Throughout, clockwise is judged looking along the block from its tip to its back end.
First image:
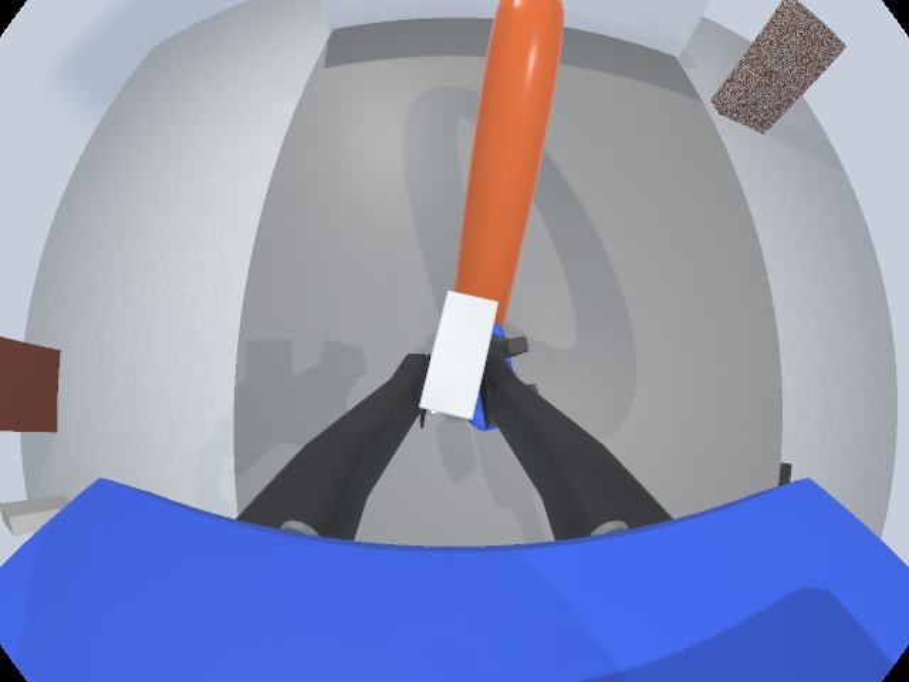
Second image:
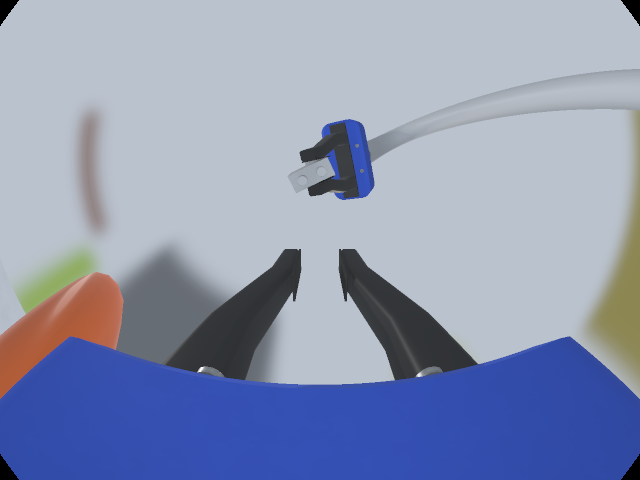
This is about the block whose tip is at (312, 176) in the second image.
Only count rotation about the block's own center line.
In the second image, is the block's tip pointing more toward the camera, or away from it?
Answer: toward

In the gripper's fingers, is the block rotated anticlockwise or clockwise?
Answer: anticlockwise

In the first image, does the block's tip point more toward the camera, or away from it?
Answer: away
